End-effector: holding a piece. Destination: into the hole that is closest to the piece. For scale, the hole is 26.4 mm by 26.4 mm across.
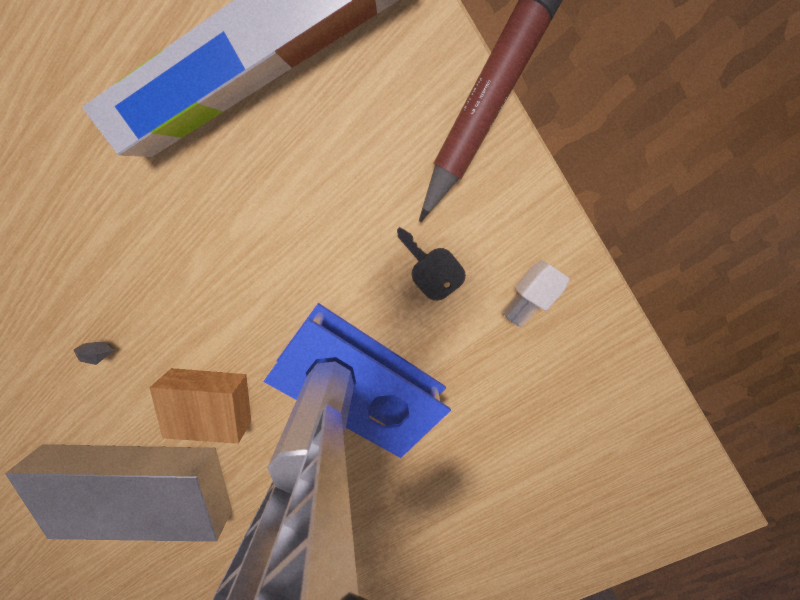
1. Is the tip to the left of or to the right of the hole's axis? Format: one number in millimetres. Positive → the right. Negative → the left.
0
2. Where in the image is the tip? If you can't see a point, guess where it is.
[331, 379]
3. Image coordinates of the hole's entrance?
[331, 378]
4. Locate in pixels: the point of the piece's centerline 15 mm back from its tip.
[325, 397]
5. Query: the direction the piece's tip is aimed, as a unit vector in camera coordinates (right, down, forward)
[0.00, -0.41, 0.91]
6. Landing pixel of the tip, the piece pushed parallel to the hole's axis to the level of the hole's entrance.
[331, 378]
